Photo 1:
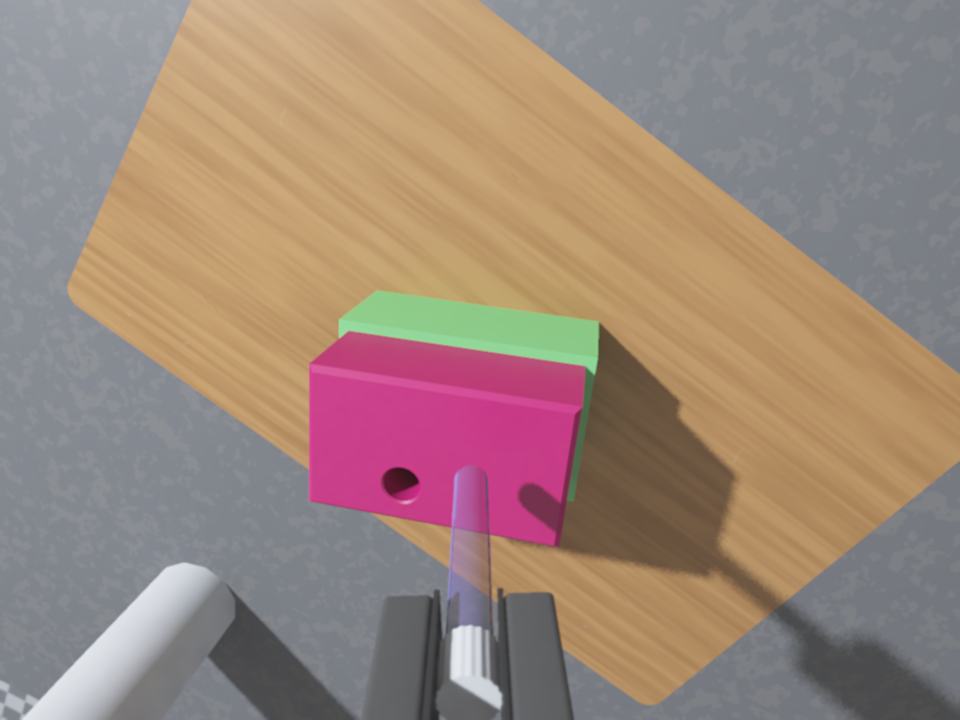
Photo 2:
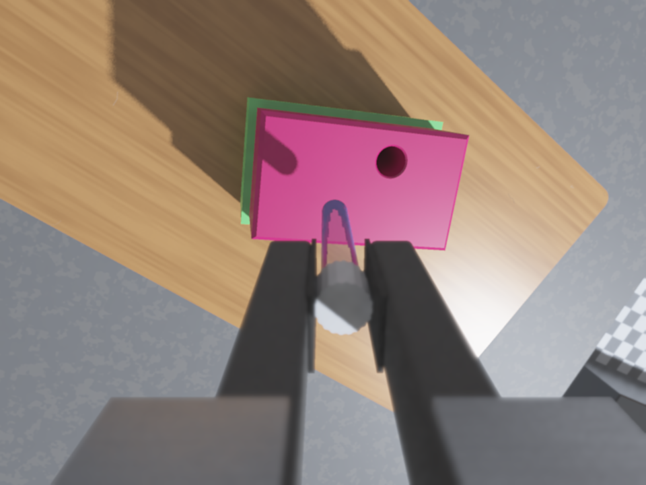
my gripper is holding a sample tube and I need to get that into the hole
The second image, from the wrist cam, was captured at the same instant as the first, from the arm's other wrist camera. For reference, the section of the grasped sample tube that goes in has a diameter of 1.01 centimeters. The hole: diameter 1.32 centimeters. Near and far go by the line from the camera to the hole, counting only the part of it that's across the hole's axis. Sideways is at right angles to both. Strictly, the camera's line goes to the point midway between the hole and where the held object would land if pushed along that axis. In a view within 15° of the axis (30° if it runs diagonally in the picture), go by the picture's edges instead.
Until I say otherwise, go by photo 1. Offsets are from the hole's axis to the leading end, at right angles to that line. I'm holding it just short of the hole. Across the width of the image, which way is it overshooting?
To the right.
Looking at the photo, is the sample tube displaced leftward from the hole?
No
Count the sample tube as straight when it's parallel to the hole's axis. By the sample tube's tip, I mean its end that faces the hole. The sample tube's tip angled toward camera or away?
away
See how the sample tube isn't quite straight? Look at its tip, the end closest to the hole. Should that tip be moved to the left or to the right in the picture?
Right
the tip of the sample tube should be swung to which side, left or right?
right
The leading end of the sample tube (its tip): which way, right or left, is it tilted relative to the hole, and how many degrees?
Left, 9.3°
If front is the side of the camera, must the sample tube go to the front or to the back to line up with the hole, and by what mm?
To the back, 26.2 mm.
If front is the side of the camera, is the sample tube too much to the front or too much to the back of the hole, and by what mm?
Too much to the front, 26.2 mm.
